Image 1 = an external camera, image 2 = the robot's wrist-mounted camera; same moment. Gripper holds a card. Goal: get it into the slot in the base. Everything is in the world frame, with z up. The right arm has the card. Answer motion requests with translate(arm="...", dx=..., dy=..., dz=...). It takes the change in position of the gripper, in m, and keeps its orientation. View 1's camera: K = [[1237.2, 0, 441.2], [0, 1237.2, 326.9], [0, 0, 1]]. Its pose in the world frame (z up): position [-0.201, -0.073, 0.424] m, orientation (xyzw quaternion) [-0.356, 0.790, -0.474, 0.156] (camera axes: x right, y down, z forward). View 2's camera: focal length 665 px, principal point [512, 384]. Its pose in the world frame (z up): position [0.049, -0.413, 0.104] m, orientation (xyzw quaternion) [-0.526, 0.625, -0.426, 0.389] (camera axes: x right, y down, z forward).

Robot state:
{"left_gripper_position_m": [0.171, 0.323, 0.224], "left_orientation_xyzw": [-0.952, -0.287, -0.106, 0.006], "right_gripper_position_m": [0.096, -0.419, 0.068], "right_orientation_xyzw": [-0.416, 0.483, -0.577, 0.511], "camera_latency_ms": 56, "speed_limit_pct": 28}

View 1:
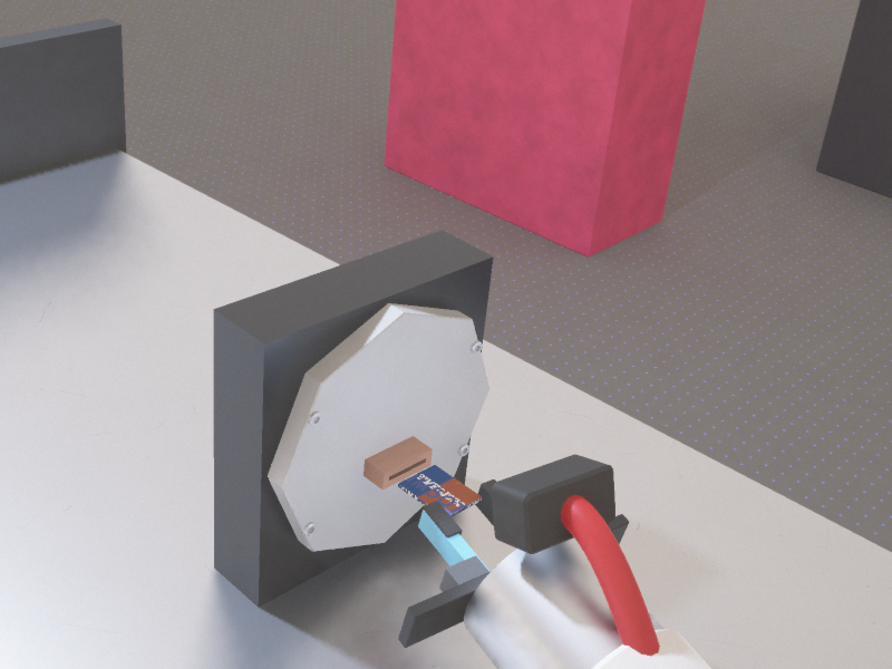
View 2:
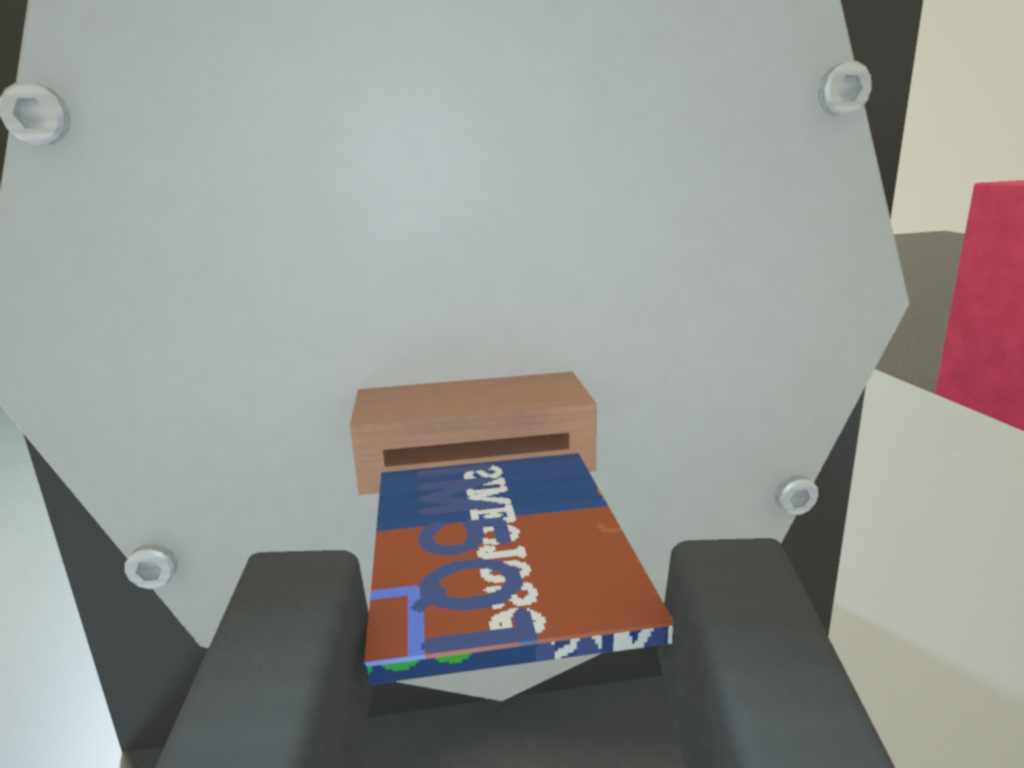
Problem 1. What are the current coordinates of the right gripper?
[0.096, -0.419, 0.068]

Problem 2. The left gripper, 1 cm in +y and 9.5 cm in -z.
translate(arm="left", dx=0.000, dy=0.010, dz=-0.095)

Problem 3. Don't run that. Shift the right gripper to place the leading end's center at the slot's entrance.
translate(arm="right", dx=0.006, dy=0.000, dz=0.000)
